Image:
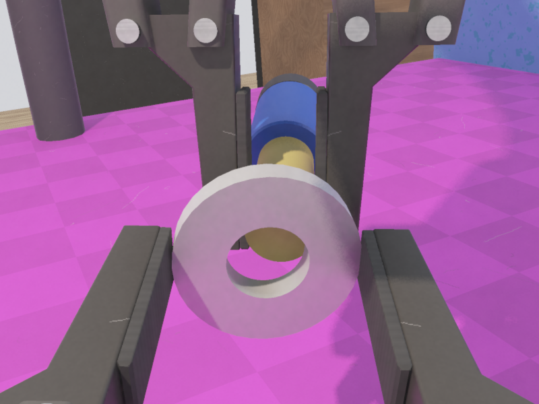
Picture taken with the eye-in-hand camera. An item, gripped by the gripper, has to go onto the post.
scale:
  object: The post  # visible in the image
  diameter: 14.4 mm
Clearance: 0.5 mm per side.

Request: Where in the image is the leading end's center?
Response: x=265, y=246
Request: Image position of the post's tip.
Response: x=280, y=230
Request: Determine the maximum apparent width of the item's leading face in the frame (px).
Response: 181 px
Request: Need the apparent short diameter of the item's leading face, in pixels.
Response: 154 px
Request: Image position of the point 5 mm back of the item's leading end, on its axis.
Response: x=267, y=260
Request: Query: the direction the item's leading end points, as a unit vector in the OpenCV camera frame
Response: [-0.10, -0.45, 0.89]
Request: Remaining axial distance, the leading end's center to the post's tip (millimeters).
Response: 4.1 mm
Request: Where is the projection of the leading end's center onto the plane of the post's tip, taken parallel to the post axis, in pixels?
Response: x=266, y=236
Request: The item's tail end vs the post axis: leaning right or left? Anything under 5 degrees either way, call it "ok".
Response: right
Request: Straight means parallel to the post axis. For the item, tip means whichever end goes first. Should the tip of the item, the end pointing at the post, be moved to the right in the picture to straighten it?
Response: Yes
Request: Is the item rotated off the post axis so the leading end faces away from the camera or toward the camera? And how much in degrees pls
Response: toward, 1 degree
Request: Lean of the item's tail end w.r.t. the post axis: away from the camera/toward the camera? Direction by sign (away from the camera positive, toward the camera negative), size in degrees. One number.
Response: +1
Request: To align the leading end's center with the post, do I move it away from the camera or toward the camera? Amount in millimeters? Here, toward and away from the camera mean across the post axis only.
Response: toward, 1.6 mm
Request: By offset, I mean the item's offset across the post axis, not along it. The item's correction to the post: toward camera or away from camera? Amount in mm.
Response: Toward camera, 1.6 mm.
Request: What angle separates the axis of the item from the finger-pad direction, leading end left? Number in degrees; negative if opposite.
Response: +6
